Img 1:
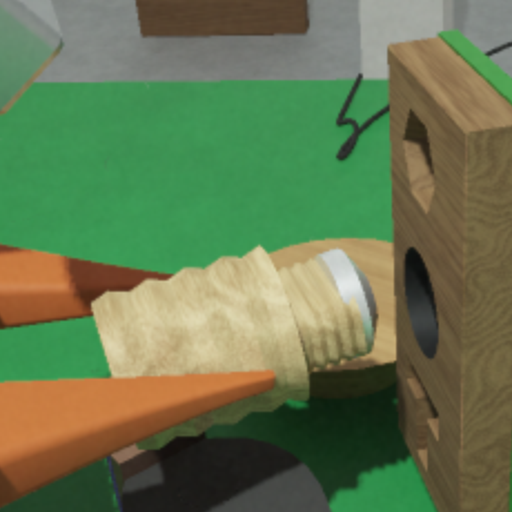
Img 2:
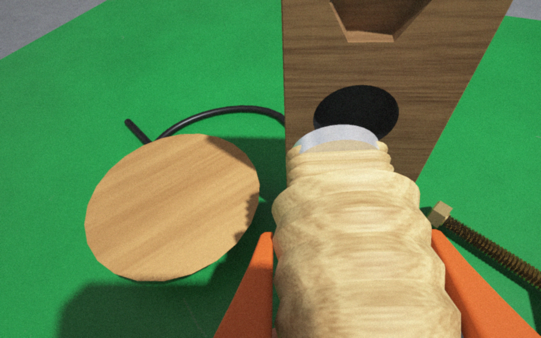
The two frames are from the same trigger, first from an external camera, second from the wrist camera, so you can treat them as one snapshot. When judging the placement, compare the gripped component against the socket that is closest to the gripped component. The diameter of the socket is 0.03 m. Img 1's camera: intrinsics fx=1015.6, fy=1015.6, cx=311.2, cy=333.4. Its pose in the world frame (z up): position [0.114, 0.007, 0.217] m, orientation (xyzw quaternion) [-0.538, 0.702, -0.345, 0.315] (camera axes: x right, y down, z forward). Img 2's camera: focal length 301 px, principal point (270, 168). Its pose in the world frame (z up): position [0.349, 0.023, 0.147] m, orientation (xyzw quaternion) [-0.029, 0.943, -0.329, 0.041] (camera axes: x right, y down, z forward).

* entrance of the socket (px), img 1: (420, 303)
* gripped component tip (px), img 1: (367, 296)
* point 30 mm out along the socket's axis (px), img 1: (309, 323)
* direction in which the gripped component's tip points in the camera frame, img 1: [0.94, -0.30, 0.17]
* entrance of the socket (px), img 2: (354, 119)
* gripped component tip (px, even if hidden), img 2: (332, 144)
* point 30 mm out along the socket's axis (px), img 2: (363, 187)
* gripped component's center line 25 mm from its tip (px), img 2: (343, 211)
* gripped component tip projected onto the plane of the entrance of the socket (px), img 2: (330, 120)
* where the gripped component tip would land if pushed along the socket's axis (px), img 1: (410, 288)

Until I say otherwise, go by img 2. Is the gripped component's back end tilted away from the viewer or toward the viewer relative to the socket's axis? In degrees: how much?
away, 6°

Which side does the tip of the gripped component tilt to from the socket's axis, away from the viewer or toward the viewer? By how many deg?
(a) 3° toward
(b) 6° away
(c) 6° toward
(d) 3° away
c

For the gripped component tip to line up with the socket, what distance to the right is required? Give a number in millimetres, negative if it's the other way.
+8.4

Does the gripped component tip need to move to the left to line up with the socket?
no

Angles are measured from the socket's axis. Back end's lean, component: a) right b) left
a

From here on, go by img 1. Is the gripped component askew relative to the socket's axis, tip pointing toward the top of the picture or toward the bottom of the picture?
up
